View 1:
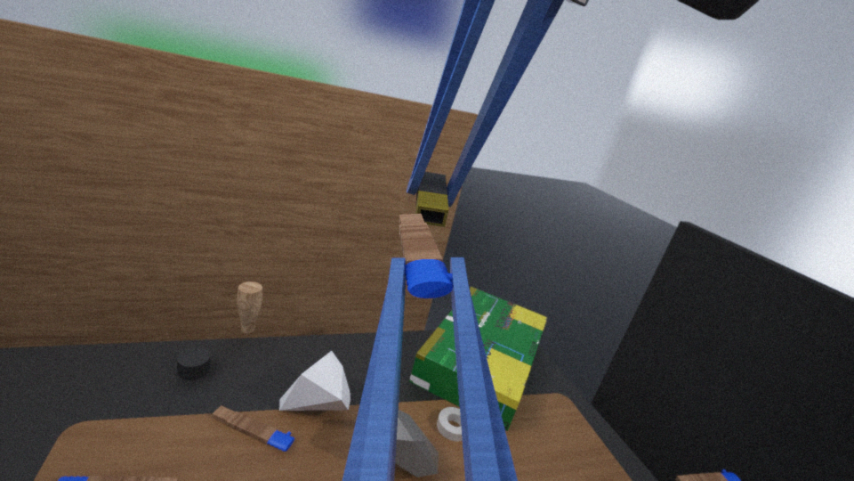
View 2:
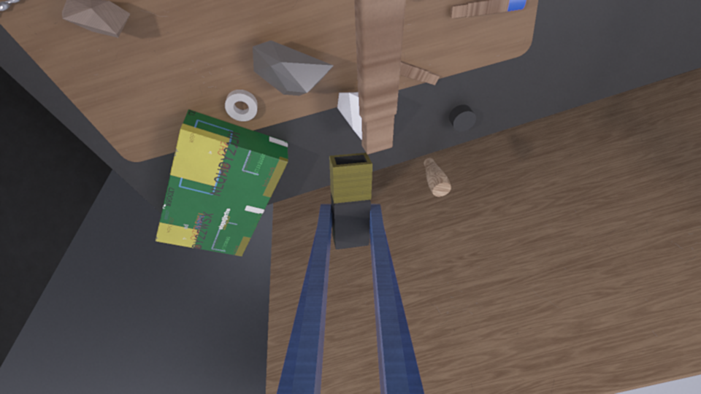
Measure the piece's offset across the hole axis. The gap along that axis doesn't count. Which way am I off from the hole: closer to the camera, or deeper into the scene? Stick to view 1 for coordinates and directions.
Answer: Closer to the camera.

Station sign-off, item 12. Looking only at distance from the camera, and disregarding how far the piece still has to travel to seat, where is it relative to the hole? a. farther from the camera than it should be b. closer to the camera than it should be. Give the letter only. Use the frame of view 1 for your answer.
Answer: b

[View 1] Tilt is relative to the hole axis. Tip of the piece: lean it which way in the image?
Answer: Right

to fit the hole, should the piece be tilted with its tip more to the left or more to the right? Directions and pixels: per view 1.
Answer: right

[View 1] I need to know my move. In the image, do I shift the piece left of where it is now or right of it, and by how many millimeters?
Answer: Right of it, 9.8 mm

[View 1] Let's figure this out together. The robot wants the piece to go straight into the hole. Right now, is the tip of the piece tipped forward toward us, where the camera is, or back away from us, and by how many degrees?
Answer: Back away from us, 13 degrees.

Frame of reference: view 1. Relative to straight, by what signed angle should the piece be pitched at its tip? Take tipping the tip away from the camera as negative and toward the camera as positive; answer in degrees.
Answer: +13°

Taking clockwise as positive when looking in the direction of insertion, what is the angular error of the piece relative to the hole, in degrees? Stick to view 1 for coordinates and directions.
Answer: -10°
